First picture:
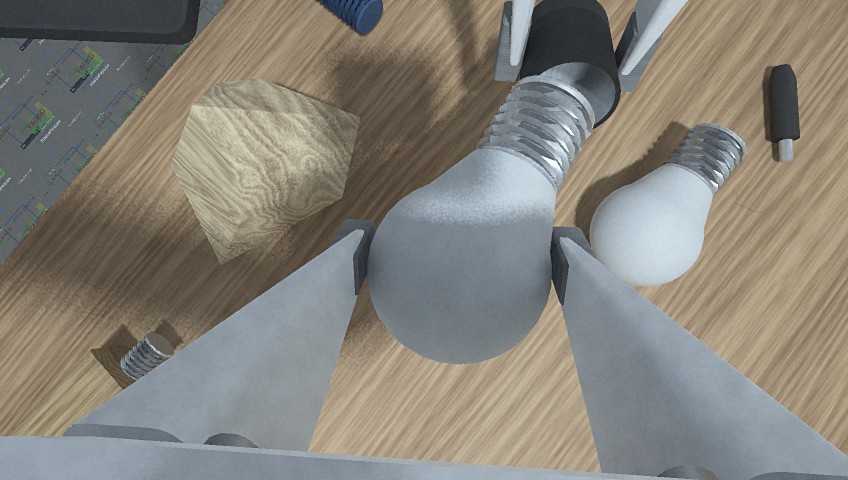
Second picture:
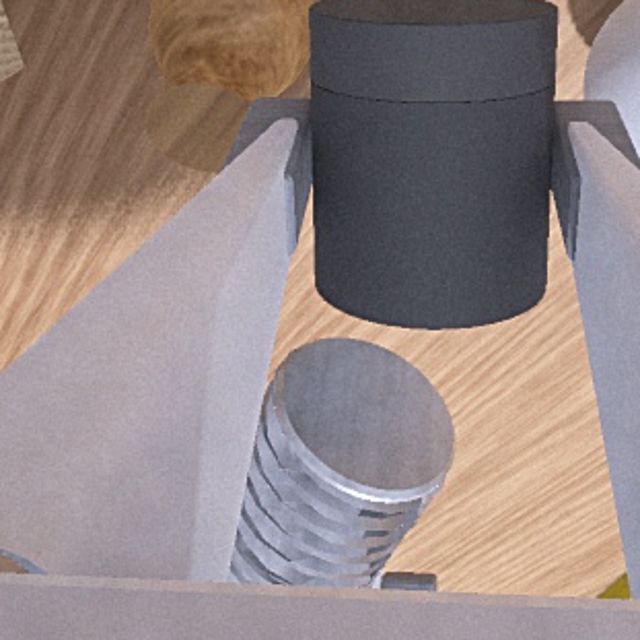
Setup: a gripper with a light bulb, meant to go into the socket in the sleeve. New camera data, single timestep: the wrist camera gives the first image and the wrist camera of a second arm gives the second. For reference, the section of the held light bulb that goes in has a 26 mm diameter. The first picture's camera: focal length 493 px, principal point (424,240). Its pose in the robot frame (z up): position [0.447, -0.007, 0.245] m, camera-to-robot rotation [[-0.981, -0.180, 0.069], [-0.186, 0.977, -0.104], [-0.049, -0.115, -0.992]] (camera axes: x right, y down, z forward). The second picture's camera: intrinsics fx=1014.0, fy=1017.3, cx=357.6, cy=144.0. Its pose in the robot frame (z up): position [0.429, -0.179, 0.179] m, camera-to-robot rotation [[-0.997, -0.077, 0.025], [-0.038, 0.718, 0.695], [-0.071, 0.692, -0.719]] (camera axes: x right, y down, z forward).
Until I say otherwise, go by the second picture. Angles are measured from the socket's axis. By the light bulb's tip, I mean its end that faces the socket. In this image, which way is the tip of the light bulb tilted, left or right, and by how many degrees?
Right, 23 degrees

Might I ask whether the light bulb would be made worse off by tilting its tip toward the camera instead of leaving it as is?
Yes

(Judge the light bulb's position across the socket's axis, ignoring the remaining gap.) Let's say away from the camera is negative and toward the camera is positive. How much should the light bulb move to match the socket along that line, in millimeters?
-8.2 mm
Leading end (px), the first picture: (553,106)
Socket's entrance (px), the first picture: (569,100)
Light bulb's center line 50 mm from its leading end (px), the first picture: (467,254)
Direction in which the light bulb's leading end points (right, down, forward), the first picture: [0.50, -0.83, 0.25]
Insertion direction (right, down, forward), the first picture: [0.11, -0.81, 0.57]
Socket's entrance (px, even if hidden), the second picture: (429,279)
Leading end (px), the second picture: (369,409)
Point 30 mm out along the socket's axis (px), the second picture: (427,480)
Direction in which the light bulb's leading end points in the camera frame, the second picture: [0.38, -0.76, -0.52]
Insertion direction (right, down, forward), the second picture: [-0.01, -0.97, -0.26]
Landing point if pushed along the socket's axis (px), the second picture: (368,304)
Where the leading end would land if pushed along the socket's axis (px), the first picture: (551,75)
